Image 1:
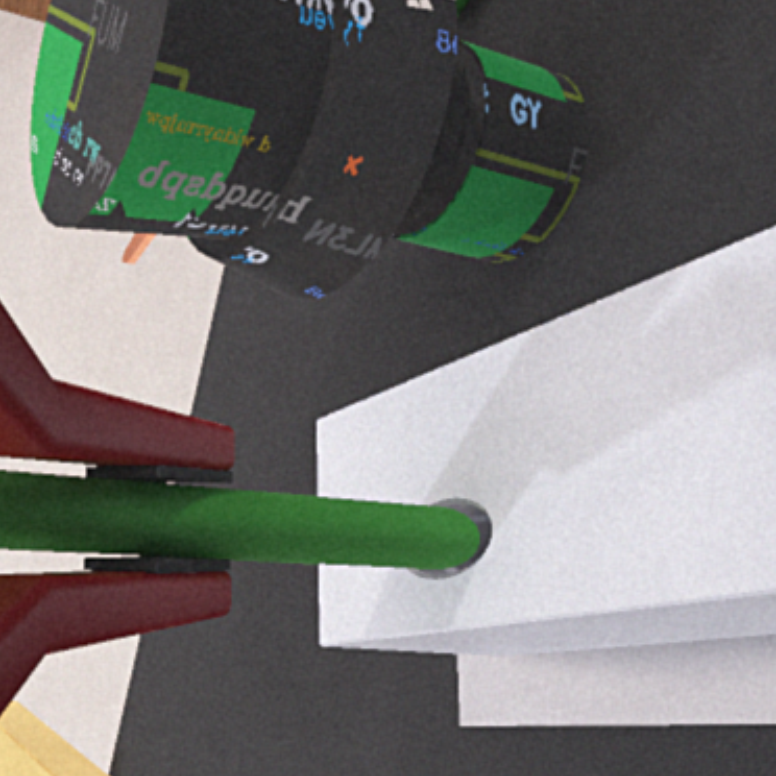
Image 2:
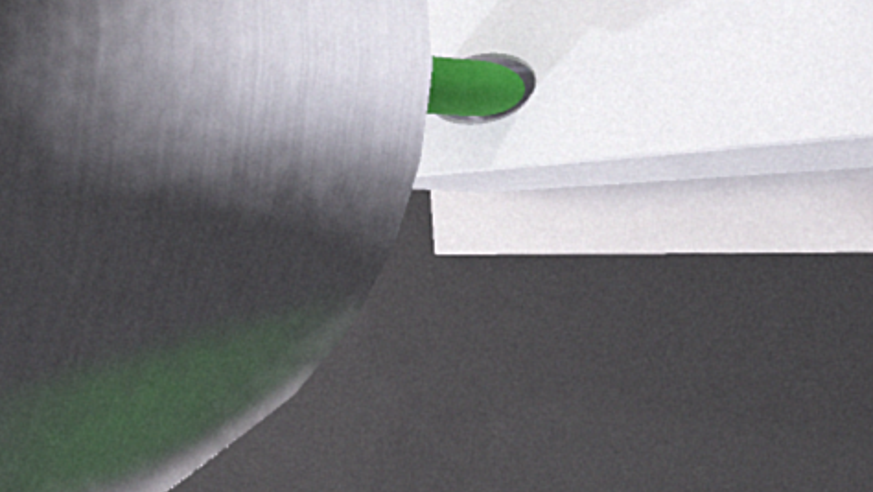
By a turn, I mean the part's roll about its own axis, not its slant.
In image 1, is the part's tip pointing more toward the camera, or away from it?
away
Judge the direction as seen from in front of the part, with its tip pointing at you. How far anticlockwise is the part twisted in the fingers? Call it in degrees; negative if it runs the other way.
0
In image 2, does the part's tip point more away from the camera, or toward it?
away
